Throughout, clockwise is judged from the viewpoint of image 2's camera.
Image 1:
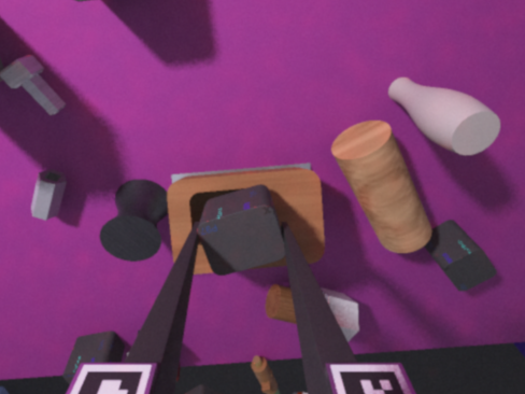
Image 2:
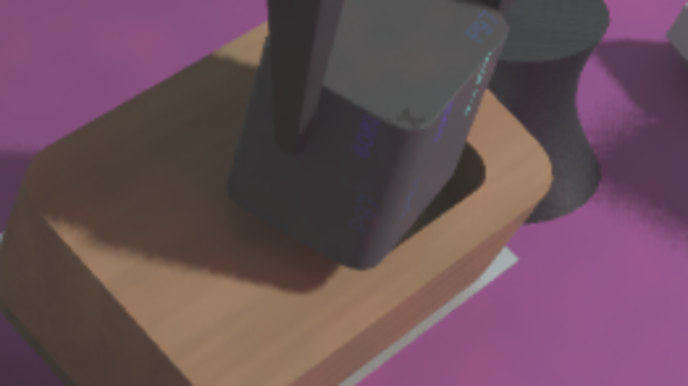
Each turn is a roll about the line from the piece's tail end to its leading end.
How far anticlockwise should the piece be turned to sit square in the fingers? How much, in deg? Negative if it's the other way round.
-17.7
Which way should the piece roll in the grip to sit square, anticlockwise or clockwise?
clockwise
